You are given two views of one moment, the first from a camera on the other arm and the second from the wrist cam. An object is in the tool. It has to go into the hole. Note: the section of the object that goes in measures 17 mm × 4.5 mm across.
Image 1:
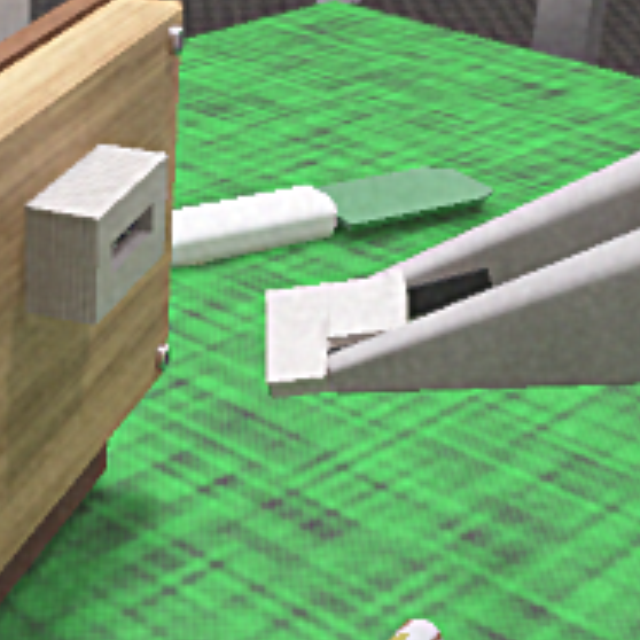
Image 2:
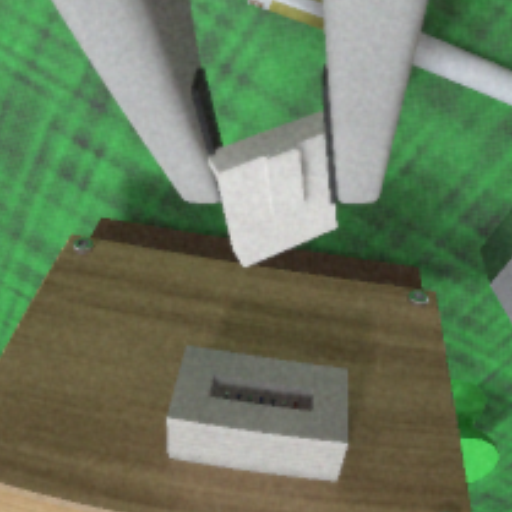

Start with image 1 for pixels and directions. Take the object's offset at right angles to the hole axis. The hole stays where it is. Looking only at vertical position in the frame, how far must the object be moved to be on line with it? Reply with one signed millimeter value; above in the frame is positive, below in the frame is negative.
+12.6 mm
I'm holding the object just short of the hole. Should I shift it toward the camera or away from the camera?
I should shift it toward the camera.
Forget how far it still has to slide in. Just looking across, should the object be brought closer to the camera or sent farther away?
closer
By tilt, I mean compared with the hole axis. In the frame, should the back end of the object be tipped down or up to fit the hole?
down
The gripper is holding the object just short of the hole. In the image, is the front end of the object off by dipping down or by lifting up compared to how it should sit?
down
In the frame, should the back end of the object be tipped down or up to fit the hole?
down
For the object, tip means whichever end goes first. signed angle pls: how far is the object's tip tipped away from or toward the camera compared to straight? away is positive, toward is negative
-4°
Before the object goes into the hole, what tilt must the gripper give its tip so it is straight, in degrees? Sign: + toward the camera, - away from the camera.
-4°
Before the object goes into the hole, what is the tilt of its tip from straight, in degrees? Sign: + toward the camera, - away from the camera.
+4°
